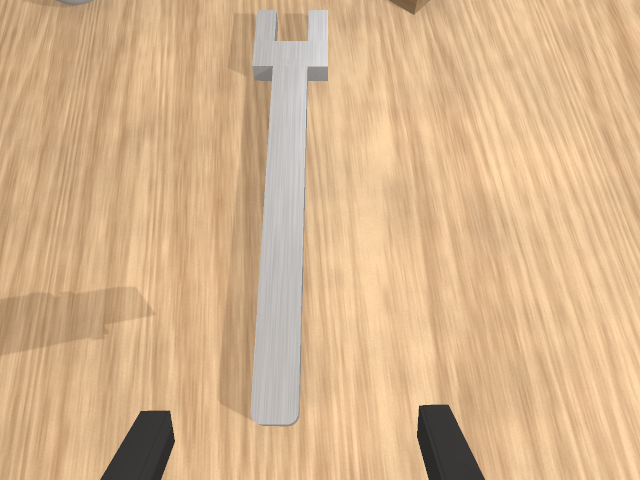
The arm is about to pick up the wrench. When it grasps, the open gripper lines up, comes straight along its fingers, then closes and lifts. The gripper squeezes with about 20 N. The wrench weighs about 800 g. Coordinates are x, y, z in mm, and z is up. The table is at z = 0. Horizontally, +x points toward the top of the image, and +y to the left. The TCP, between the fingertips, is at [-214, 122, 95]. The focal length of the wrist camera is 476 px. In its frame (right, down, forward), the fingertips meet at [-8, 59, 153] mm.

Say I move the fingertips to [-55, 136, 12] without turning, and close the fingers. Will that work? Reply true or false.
true

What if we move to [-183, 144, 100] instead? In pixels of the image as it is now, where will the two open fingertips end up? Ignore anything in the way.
[114, 329] and [349, 324]

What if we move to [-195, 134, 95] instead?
[144, 368] and [378, 364]

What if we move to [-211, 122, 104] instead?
[165, 415] and [422, 410]
